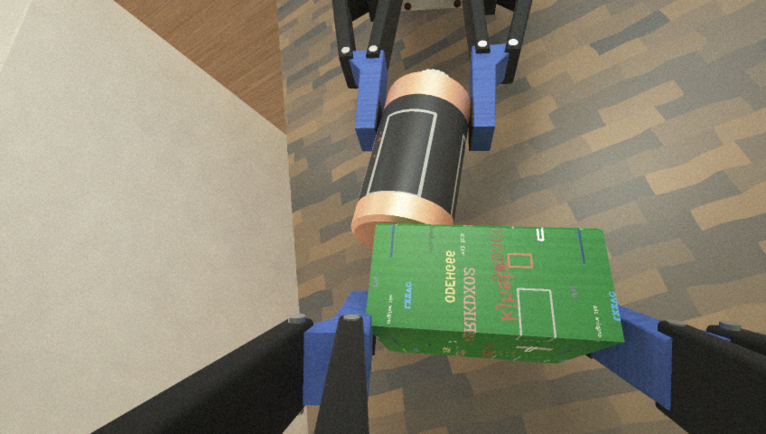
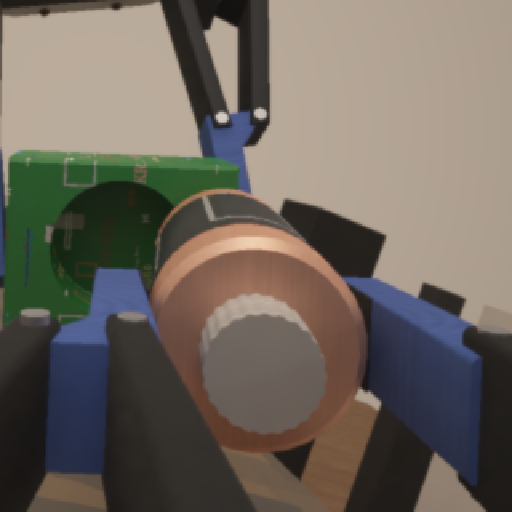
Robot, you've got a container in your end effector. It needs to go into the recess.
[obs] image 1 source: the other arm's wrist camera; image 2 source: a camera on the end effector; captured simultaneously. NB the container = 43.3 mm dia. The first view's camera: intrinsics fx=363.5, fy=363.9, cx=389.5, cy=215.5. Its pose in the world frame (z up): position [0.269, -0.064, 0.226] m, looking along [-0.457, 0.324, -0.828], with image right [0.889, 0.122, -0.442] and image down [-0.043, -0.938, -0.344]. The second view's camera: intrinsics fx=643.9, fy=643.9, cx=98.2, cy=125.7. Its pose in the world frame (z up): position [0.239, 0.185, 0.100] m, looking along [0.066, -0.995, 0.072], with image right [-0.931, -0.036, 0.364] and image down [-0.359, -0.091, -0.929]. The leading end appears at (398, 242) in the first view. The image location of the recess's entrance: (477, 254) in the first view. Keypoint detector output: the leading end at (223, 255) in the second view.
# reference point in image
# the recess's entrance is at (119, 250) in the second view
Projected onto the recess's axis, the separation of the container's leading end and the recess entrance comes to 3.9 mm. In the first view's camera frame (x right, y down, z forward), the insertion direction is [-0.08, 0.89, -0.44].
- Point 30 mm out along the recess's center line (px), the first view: (475, 191)
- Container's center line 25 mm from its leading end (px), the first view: (409, 192)
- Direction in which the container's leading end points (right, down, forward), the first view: [-0.21, 0.88, -0.42]
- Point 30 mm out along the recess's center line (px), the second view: (125, 274)
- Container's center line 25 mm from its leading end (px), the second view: (230, 276)
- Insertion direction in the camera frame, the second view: [-0.01, -0.03, 1.00]
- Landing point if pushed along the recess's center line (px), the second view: (220, 253)
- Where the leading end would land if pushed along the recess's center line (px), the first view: (398, 251)
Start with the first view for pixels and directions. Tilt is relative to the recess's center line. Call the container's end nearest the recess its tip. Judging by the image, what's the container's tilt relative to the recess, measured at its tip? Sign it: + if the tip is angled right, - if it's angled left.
-7.3°
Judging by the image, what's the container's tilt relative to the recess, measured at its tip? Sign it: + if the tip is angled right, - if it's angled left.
-7.3°
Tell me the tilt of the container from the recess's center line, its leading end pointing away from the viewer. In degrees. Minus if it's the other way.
0.0
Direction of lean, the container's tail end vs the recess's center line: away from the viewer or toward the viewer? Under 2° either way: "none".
none
